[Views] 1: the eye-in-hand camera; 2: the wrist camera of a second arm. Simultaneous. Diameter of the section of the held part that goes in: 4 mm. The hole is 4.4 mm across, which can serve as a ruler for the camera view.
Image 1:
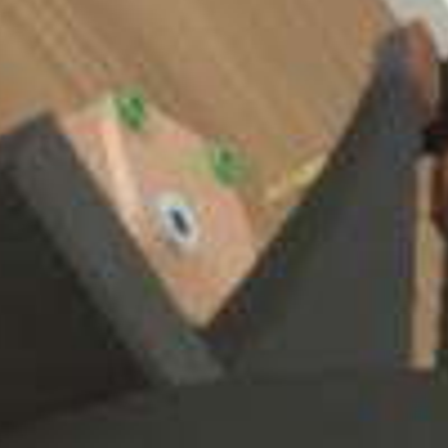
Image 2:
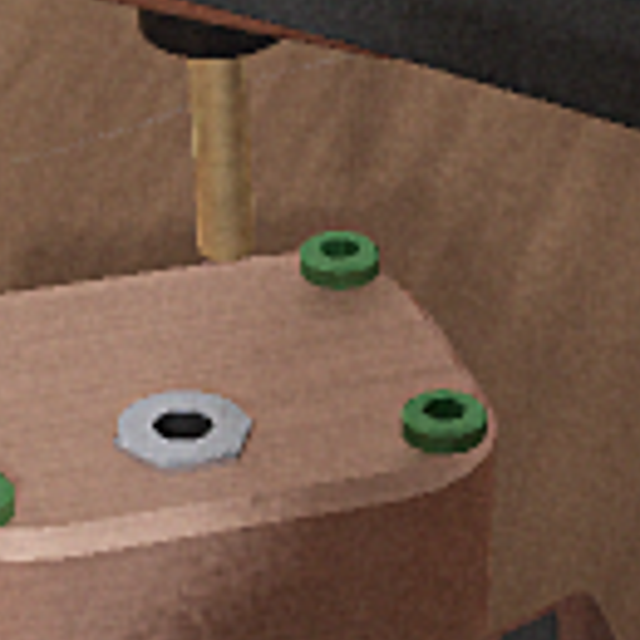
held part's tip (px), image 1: (269, 205)
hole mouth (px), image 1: (179, 222)
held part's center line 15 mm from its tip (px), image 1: (360, 151)
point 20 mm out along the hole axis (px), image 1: (301, 159)
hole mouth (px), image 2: (183, 425)
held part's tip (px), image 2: (226, 253)
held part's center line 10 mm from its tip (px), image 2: (220, 127)
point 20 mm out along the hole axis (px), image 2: (175, 178)
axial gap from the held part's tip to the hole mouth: 13.2 mm
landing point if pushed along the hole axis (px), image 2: (230, 413)
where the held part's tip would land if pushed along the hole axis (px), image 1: (188, 247)

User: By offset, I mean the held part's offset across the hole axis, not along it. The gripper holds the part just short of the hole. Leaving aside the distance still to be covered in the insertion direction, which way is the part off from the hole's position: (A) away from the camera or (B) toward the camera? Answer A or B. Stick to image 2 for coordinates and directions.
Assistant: A

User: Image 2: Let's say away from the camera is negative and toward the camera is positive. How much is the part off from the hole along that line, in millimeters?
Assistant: -1.5 mm

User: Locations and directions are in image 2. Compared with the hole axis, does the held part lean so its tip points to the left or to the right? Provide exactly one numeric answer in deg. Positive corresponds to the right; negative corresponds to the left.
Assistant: 1.5

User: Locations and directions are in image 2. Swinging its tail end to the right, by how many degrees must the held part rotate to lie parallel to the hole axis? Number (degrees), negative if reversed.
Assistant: 1.5

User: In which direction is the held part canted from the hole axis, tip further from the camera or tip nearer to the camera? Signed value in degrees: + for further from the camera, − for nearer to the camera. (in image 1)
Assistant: 1.0

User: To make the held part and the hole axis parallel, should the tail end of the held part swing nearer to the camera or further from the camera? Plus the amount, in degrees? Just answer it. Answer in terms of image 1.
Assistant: further, 1.0°
